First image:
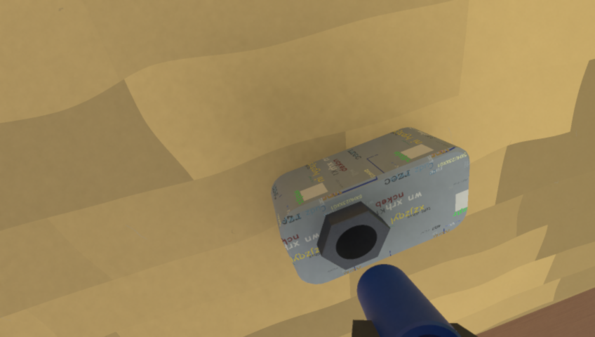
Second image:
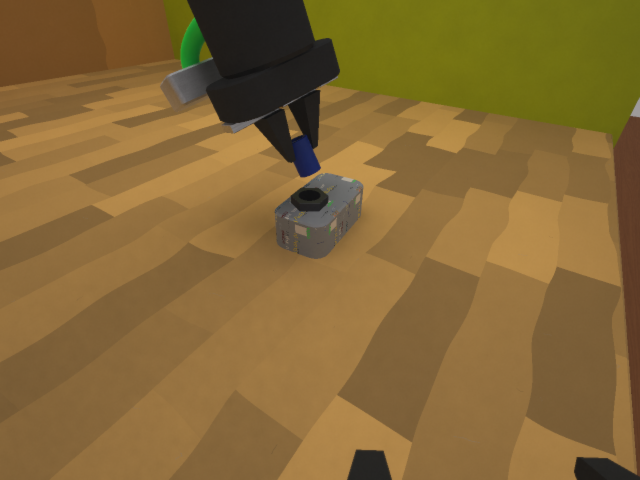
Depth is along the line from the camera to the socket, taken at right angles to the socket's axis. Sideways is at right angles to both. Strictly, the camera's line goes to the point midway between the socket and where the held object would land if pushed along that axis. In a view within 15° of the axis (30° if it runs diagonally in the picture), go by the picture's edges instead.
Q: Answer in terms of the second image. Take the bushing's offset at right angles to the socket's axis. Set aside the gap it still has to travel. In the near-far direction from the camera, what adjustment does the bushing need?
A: Move it farther from the camera.
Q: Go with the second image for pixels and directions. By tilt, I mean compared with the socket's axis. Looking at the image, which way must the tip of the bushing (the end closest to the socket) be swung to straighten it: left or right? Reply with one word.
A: left
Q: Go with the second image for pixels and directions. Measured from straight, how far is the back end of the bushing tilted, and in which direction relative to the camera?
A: 9°, away from the camera
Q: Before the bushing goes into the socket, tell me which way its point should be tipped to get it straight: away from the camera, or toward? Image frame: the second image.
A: Away
